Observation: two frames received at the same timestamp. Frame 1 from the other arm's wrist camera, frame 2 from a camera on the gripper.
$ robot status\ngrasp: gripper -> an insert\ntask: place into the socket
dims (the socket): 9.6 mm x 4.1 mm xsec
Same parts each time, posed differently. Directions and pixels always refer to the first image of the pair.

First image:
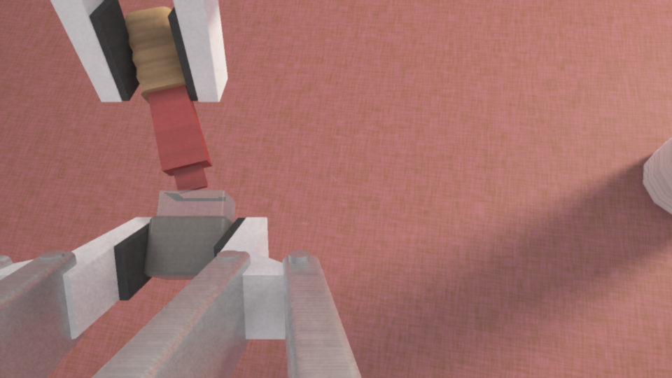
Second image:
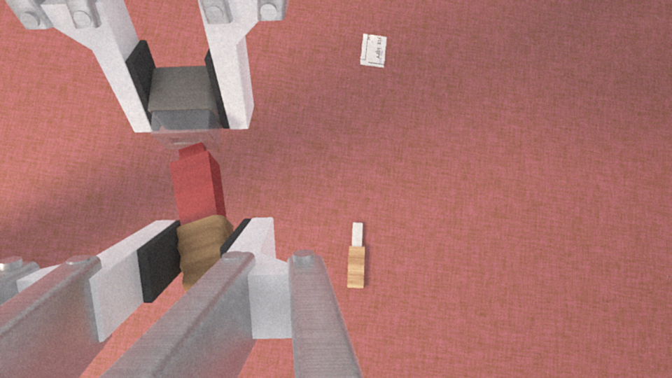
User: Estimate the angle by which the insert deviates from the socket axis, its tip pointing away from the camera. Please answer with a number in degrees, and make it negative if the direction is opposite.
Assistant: 4
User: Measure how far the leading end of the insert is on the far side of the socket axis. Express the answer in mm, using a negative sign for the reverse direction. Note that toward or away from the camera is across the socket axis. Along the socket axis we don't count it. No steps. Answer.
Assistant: 1
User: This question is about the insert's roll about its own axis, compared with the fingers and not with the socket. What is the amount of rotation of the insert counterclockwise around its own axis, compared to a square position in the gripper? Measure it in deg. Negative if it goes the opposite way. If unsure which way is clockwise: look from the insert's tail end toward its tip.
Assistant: 7
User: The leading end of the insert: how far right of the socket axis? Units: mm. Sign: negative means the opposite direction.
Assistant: -2

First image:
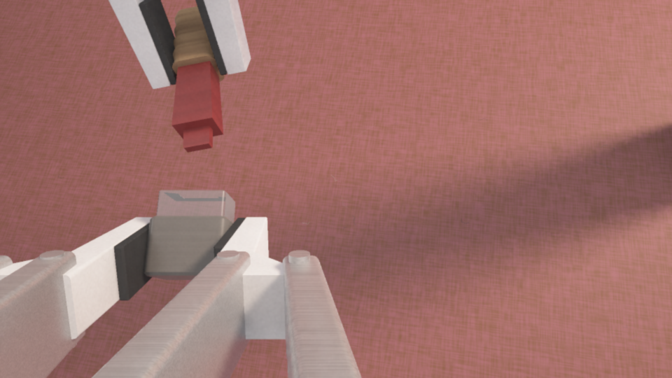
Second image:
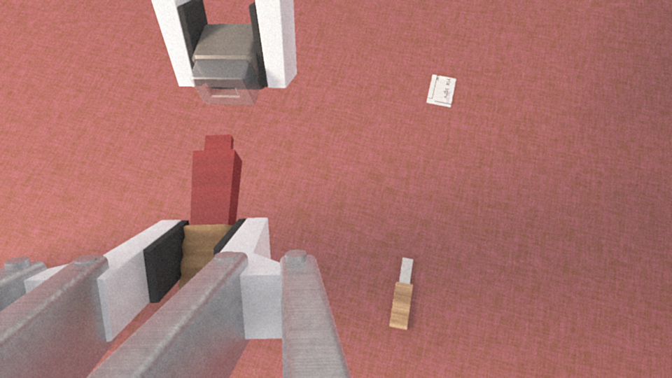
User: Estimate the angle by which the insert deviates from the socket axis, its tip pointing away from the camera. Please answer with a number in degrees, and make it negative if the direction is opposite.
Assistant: -13
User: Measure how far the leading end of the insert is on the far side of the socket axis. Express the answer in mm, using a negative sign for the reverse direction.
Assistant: 3
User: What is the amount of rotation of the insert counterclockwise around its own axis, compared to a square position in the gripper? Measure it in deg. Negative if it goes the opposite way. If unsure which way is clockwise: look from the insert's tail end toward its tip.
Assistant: 0
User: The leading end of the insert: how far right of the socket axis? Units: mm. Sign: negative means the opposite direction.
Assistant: -2
